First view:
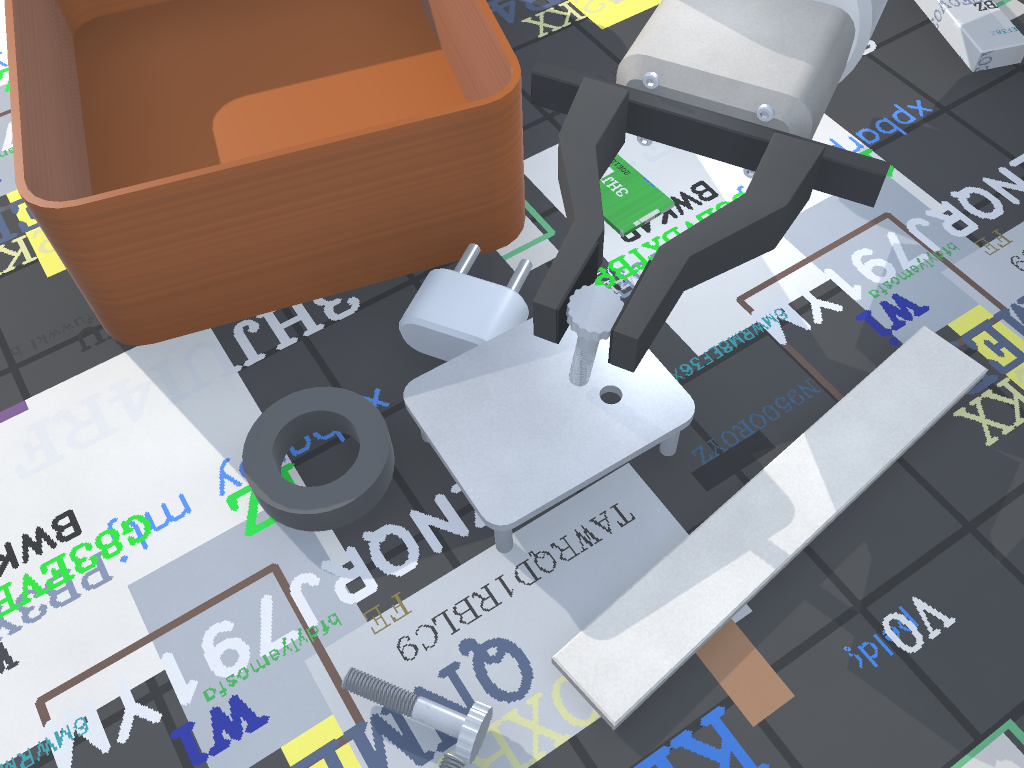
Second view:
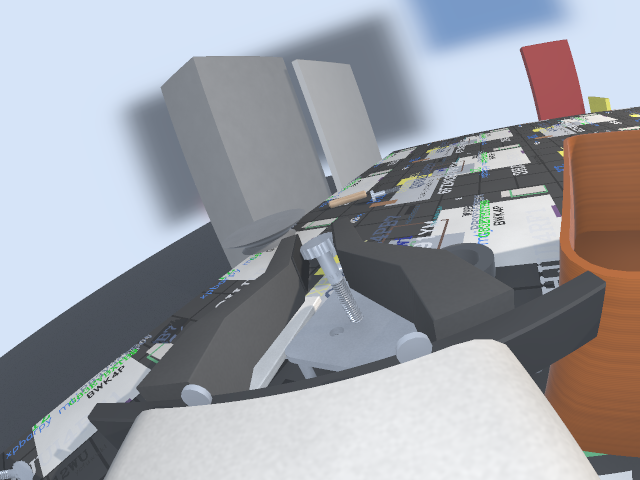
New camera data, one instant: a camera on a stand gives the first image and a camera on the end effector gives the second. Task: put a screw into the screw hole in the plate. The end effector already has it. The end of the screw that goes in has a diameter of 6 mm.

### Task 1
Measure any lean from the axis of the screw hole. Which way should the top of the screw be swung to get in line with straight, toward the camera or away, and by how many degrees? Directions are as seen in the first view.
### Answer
Away from the camera, 7°
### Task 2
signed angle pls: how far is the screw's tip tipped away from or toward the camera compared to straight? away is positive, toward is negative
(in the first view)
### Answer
+7°
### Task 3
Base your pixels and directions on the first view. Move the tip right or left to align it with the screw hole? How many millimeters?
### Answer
right, 9.4 mm
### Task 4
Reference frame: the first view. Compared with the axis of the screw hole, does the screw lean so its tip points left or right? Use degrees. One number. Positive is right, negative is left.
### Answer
-6
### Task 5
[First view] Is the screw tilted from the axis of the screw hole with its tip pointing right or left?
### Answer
left
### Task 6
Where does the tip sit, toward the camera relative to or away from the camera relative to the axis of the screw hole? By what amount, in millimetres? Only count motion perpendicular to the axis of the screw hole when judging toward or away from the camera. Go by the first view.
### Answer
away, 3.1 mm
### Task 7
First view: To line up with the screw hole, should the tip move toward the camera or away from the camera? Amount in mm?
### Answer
toward, 3.1 mm
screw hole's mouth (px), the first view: [610, 394]
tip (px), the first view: [578, 377]
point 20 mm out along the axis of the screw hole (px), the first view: [614, 353]
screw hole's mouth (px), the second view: [336, 331]
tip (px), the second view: [357, 319]
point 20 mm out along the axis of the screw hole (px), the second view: [321, 293]
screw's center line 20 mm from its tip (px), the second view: [336, 279]
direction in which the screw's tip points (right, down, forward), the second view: [0.45, 0.87, 0.20]
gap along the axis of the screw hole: 2.9 mm
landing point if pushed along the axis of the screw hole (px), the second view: [359, 324]
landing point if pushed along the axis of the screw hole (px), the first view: [578, 383]
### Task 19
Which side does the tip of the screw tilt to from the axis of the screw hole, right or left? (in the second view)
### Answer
right
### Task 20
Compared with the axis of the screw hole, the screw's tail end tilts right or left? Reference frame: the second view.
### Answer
left
